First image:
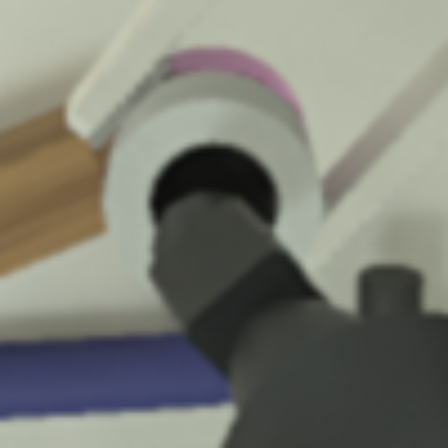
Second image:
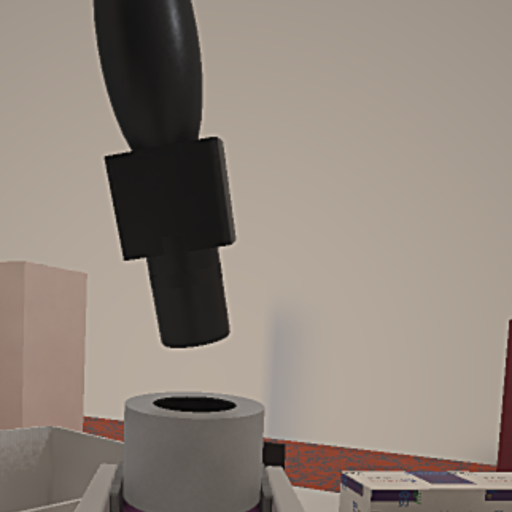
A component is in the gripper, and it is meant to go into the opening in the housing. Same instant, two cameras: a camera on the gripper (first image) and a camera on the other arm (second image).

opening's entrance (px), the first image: (214, 204)
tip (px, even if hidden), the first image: (207, 244)
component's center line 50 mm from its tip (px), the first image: (340, 419)
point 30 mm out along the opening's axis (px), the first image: (216, 283)
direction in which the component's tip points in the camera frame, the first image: [-0.42, -0.33, 0.85]
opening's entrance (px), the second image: (194, 403)
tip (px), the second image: (196, 339)
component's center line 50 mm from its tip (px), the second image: (148, 44)
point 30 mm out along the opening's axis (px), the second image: (200, 241)
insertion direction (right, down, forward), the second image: [-0.04, 0.99, 0.15]
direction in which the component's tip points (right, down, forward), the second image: [0.15, 0.95, 0.29]
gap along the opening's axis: 12.1 mm
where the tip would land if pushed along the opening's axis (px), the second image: (193, 402)
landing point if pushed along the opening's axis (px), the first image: (206, 214)
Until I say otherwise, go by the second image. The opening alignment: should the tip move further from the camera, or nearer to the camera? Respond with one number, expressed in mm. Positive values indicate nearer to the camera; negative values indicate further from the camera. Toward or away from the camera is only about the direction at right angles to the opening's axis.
1.6
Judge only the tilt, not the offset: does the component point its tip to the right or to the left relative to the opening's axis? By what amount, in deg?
right, 11 degrees
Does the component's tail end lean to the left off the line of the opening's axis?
yes
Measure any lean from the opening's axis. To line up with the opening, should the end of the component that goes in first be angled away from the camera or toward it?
toward
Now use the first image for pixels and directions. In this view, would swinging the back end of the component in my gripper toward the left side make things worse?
No
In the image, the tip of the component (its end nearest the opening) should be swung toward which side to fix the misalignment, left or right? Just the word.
right
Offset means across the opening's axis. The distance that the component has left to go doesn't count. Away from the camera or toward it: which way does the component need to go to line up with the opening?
toward
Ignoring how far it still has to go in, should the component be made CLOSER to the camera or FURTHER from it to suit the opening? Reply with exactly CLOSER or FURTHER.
CLOSER
